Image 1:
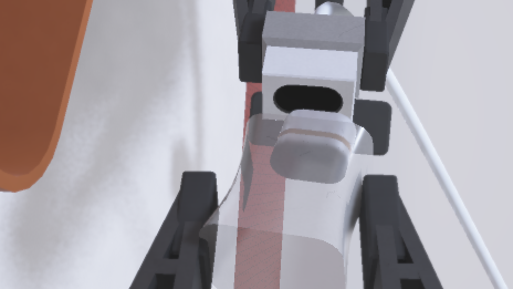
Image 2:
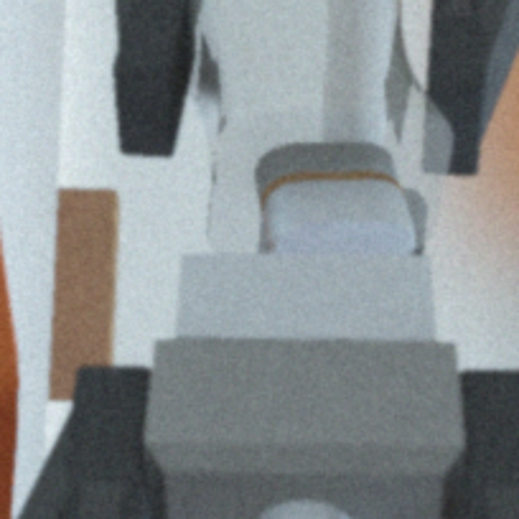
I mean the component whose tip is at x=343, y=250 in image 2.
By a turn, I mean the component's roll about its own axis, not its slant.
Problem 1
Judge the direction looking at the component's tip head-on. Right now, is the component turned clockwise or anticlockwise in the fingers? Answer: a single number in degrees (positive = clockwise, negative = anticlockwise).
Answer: 6
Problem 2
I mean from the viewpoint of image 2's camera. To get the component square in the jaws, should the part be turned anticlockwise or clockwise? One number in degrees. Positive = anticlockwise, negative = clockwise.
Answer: 6
